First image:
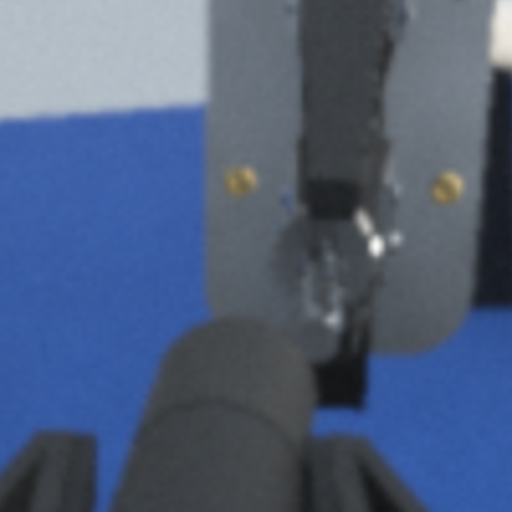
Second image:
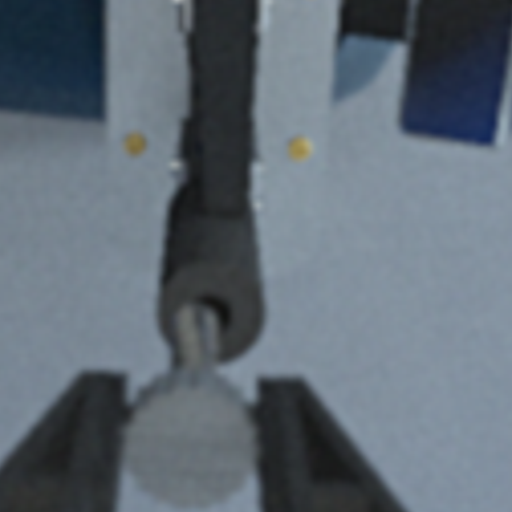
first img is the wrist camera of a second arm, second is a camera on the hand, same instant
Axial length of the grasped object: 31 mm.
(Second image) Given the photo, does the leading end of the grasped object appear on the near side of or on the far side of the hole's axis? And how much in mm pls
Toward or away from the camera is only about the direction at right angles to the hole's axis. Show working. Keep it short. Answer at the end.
The second image: tip at (194, 324), hole at (210, 315)
The first image: tip at (315, 340), hole at (234, 393)
Let g be the gap along the axis, d the offset away from the second image's camera, and s the offset to the right in the second image
s ≈ -1.9 mm
In the second image it looks 1.1 mm out along the axis: 0.35 g + 0.94 d + 0.02 s = 1.1
In the first image it looks 6.6 mm out along the axis: 0.37 g - 0.15 d + 0.92 s = 6.6
Solving: g = 20.0 mm, d = -6.2 mm
Final answer: near side, 6.2 mm
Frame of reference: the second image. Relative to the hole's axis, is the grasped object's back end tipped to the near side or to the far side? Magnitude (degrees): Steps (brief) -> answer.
If it were straight, the grasped object would be seen about 21° from end-on
It's seen about 21° from end-on
Its back end leans 21 - 21 = 0°
Final answer: 0 deg
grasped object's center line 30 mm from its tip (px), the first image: (324, 251)
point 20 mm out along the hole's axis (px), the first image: (251, 317)
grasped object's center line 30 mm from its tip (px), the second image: (190, 446)
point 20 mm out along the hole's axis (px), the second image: (211, 378)
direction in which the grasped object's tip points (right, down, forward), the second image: [0.02, -0.43, 0.90]
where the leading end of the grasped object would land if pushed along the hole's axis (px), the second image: (195, 266)
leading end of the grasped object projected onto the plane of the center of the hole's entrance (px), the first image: (307, 419)
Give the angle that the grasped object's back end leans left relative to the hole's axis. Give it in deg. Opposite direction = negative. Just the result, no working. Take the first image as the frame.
0
